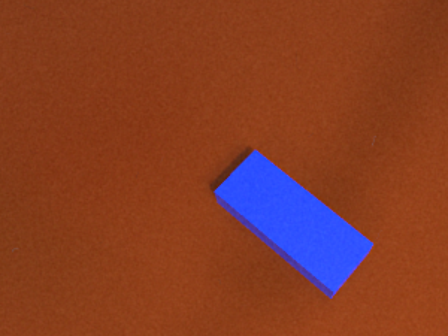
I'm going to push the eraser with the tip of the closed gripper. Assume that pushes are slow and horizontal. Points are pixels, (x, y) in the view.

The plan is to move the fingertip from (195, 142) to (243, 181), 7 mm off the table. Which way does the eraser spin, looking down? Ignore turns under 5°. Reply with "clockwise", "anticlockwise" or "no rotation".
no rotation

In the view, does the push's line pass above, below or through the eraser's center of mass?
Through it

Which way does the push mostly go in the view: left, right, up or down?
right
